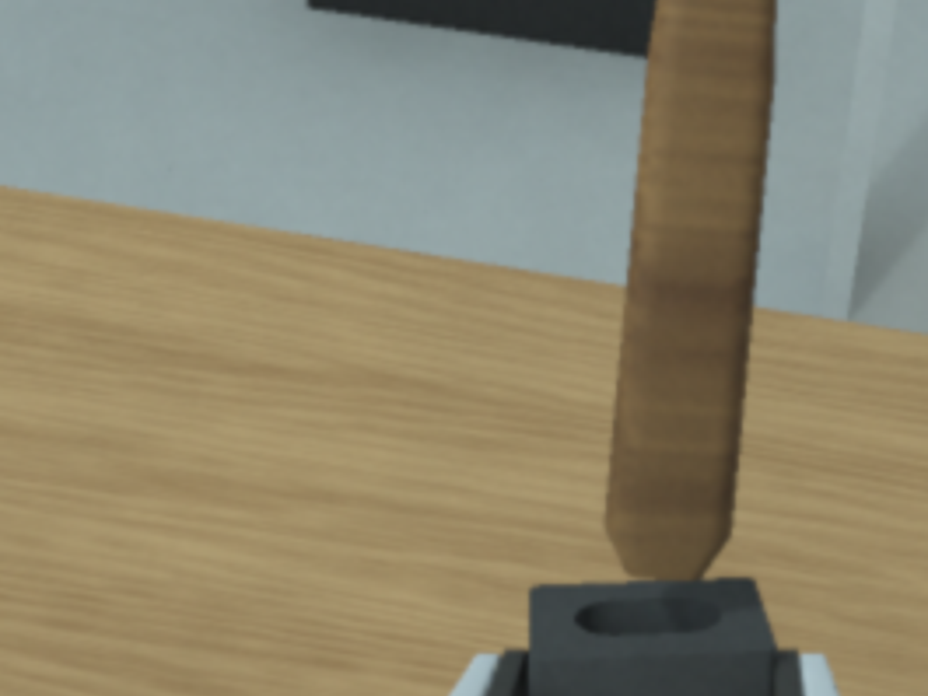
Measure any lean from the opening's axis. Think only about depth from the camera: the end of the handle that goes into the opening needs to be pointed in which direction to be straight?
Away from the camera
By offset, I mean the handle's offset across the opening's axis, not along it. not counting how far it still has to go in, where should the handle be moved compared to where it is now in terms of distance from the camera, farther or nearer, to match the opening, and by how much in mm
farther, 1.2 mm
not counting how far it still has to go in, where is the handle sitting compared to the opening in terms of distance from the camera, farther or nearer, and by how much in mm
nearer, 1.2 mm
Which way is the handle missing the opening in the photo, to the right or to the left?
It's missing it to the right.
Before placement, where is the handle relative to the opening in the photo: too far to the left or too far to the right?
It's too far to the right.
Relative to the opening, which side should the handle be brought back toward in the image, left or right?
Left
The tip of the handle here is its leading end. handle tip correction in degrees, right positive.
5
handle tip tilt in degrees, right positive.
-5
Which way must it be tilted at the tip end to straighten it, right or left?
right
